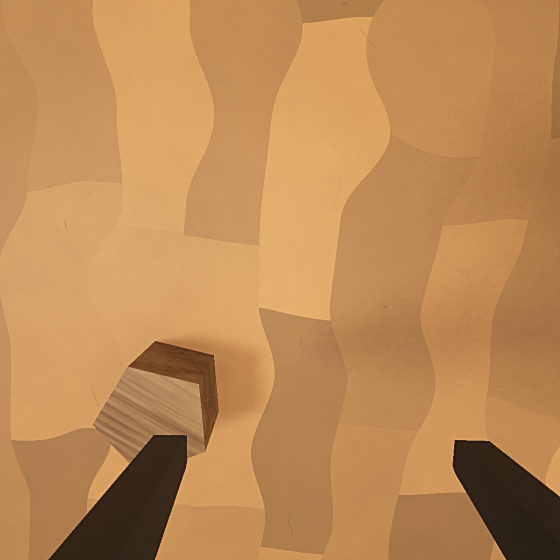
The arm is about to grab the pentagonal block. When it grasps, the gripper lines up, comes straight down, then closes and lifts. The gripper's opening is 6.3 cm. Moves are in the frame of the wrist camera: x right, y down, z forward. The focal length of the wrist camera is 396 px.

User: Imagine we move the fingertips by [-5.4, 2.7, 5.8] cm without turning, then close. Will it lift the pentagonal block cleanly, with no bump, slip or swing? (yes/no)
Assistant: no

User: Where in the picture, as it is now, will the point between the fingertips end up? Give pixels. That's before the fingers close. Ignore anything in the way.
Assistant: [163, 455]

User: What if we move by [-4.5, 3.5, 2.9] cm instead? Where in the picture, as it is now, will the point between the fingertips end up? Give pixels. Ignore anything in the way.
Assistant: [163, 522]

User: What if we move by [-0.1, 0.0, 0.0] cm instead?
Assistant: [315, 450]

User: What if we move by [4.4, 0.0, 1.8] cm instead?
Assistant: [469, 423]

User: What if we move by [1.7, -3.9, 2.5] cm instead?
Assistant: [367, 284]

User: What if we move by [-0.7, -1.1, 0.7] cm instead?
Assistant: [291, 396]

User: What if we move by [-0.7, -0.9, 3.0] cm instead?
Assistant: [287, 379]

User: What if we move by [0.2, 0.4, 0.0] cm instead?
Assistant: [327, 466]
